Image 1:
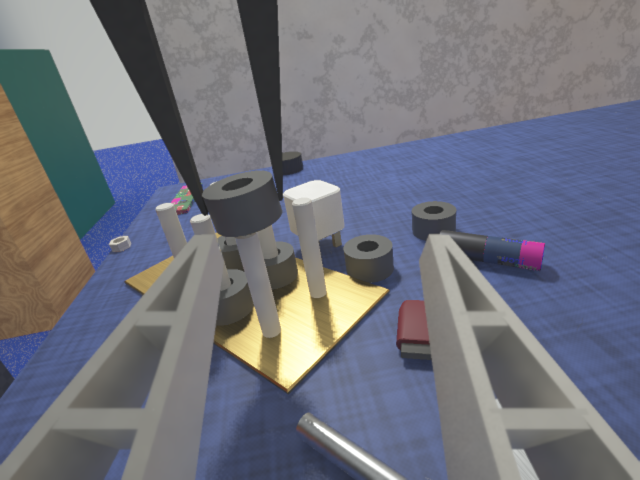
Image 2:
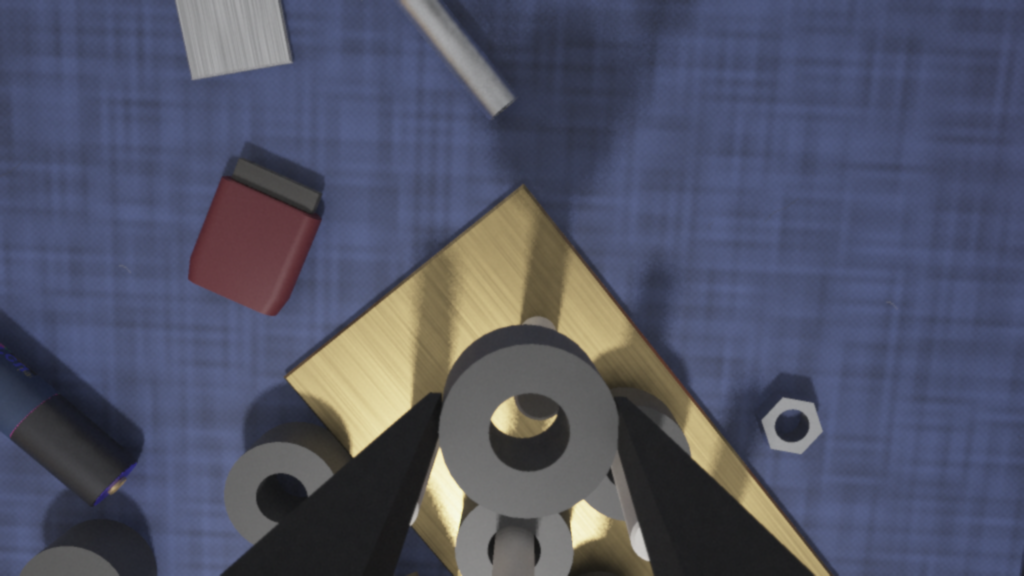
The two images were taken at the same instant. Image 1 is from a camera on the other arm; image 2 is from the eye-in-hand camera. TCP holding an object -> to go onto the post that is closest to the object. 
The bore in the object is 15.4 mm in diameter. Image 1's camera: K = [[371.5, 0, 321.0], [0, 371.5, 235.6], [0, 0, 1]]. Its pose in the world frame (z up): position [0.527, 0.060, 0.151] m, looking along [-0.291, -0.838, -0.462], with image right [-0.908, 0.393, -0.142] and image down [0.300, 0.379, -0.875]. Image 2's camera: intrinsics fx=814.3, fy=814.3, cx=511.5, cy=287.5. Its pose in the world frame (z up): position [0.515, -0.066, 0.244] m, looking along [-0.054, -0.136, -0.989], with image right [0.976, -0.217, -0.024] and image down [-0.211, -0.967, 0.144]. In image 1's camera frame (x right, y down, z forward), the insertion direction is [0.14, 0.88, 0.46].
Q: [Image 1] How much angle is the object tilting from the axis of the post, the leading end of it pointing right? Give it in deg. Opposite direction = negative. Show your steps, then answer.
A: Leading end at (249, 220)
10 mm back along its center line: (243, 202)
If it were straight, that would be at (244, 201)
The difference has a component of 1.5 px left
At about 2.08 px/mm, that's 1.5 / 2.08 = 0.7 mm
Its back end leans asin(0.7 / 10) = 4° that way, so its leading end points right
So: 4

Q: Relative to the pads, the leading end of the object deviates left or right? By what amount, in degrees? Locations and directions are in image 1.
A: Right, 4°

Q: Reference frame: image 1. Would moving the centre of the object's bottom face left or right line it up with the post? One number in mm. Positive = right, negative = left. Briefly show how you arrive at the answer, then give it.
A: Leading end at (249, 220), post at (245, 232)
Gap along the axis ≈ 6.1 mm
Pushed straight on, it lands at (252, 230)
Its miss has a component of 7.1 px right
Scale that way ≈ 2.0 px/mm
Offset = 7.1 / 2.0 = 3.6 mm
So: -3.6
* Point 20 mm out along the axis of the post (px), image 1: (235, 195)
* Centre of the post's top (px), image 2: (539, 396)
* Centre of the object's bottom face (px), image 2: (523, 402)
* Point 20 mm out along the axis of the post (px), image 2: (540, 424)
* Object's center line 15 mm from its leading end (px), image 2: (527, 425)
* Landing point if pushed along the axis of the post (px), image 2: (523, 394)
